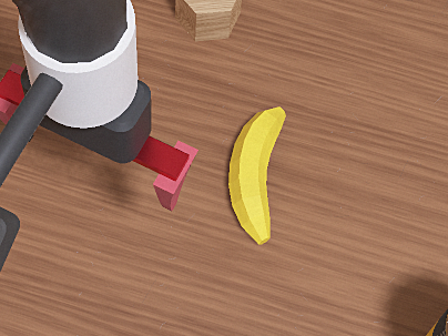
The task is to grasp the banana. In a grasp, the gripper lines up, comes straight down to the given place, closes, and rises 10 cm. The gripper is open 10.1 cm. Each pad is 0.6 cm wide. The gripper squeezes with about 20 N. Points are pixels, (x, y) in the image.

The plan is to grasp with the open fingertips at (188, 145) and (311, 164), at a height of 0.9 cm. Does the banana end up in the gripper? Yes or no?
Yes
